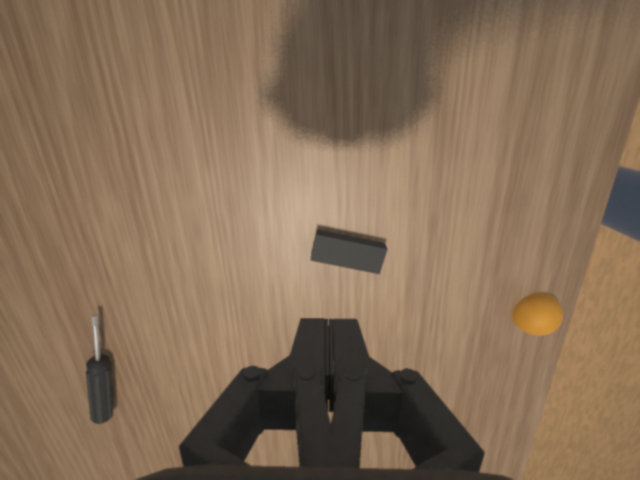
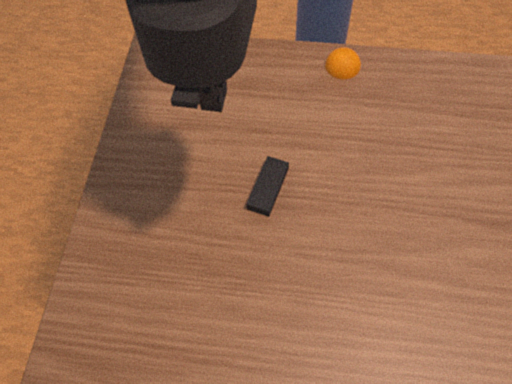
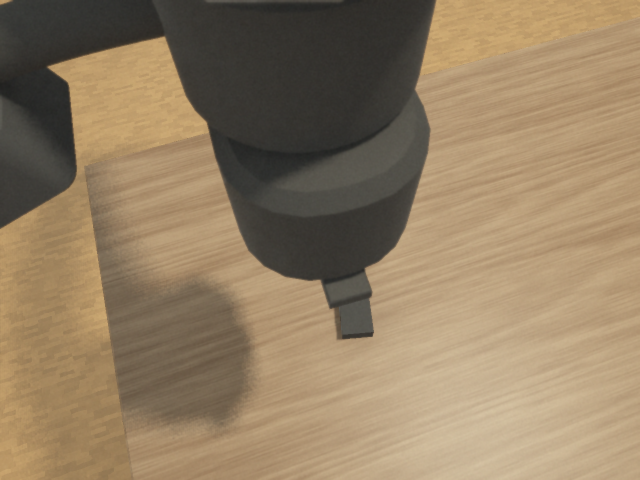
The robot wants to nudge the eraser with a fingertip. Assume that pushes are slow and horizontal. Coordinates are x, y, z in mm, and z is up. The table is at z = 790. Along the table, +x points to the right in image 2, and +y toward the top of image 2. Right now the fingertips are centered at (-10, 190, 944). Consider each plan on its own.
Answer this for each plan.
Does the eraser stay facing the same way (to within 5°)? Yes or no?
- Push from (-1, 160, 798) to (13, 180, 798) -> Yes
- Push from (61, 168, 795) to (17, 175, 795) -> No
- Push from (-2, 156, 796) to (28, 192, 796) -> No
